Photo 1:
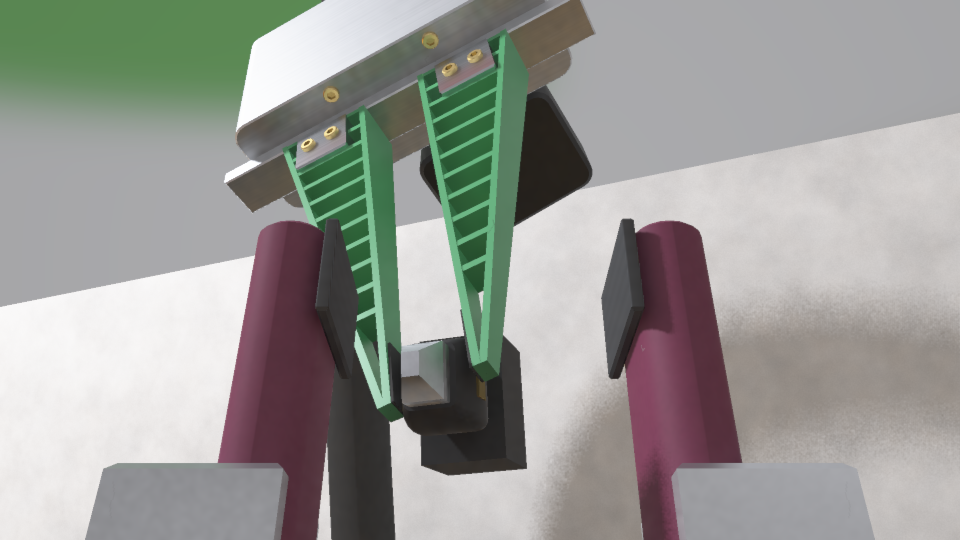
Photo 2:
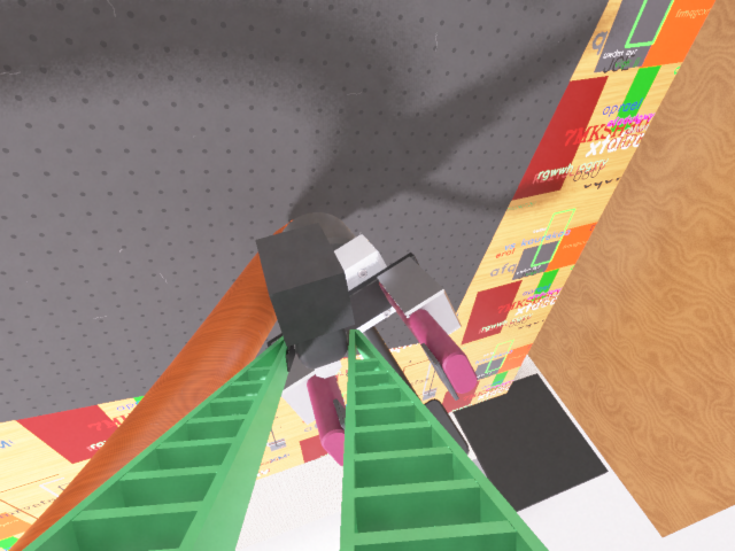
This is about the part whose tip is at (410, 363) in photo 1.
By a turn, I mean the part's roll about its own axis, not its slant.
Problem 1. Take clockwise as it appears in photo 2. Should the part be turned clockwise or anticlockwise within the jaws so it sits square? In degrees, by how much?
Clockwise, 16°
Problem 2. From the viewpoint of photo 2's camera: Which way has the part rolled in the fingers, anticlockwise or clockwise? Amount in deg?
Anticlockwise, 16°
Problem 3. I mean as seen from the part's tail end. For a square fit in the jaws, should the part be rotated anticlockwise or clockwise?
Clockwise
